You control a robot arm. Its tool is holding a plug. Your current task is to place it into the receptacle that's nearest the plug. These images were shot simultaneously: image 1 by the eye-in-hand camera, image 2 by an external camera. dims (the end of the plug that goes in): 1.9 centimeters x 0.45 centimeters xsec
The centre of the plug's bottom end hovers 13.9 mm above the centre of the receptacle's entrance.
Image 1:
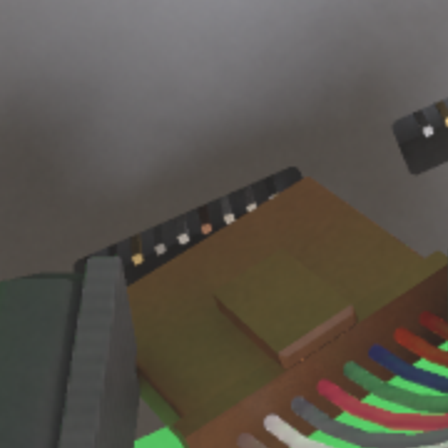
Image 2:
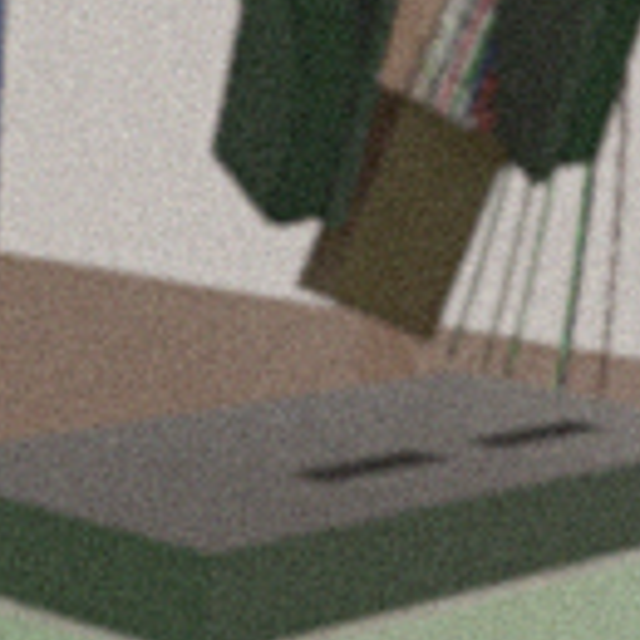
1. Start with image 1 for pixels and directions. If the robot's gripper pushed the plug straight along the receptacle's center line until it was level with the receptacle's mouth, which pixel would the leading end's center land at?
(198,199)
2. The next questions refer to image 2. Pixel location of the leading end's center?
(365,316)
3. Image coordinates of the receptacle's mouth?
(370,466)
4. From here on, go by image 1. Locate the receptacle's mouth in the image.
(196,240)
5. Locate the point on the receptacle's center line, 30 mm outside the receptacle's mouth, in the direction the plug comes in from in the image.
(225,409)
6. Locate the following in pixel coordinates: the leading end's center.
(210,265)
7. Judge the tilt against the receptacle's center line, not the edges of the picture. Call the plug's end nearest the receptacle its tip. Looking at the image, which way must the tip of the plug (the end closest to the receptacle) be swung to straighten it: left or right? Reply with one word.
right
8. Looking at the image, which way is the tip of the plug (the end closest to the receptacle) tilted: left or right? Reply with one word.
left
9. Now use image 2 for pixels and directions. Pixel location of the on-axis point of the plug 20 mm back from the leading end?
(443,118)
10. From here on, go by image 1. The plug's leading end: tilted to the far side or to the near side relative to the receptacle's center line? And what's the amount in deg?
near side, 4.5 degrees
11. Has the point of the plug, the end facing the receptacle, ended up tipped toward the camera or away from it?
Toward the camera
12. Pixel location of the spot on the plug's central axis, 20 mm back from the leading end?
(335,376)
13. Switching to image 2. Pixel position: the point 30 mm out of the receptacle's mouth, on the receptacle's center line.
(394,150)
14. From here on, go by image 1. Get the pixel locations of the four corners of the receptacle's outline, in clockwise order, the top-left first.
(70,263), (297,163), (319,218), (94,318)
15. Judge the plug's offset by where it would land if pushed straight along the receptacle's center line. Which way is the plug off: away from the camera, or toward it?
toward
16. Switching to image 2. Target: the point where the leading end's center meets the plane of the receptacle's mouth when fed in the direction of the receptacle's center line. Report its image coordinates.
(354,458)
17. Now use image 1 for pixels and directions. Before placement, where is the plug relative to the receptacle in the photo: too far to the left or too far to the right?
It's too far to the right.
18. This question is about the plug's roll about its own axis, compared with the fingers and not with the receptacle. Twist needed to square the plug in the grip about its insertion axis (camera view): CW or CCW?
CW
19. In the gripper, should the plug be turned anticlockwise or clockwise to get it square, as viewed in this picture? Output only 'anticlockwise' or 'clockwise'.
clockwise
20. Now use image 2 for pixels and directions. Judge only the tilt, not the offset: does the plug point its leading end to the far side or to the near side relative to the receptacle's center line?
near side
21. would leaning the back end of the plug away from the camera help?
no
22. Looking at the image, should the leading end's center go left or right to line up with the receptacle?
right
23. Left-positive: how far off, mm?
2 mm
